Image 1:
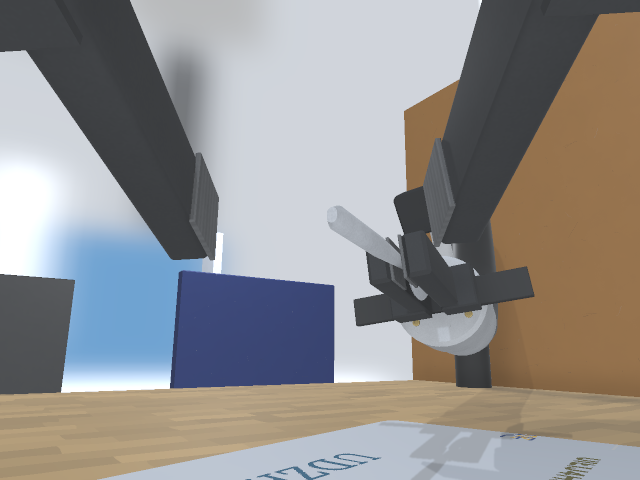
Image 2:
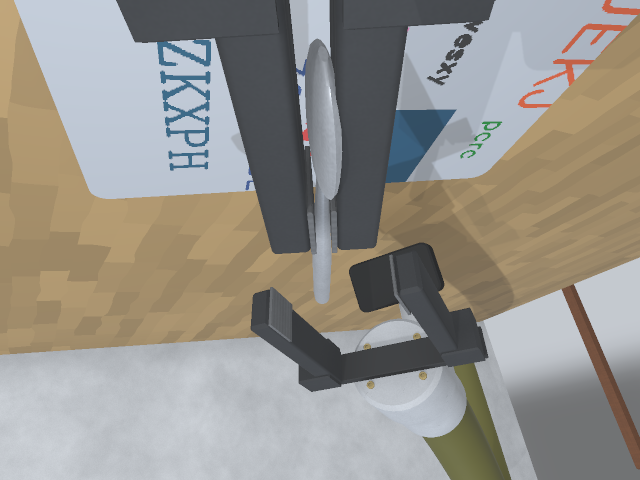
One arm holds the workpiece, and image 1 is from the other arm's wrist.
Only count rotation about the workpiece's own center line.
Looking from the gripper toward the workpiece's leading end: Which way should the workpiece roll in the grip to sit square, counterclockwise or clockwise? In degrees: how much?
8° clockwise
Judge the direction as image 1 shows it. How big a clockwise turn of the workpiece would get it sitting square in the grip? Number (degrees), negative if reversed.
-8
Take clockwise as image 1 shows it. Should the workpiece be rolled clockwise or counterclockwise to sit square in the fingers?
counterclockwise
